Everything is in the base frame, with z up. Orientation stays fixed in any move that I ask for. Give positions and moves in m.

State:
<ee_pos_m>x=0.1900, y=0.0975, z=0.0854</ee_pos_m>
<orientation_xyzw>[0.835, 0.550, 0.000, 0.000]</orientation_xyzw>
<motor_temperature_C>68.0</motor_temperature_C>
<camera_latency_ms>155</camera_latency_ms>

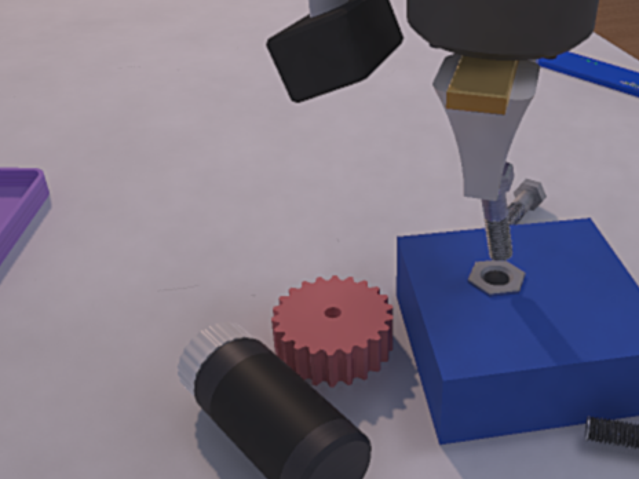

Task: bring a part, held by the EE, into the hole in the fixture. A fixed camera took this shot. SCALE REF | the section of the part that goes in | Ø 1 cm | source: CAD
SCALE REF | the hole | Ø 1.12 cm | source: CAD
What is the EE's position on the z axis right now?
0.0854 m
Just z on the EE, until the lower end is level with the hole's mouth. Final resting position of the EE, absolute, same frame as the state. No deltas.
x=0.1900, y=0.0975, z=0.0743
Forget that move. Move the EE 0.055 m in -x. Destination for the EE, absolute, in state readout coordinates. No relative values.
x=0.1350, y=0.0975, z=0.0854
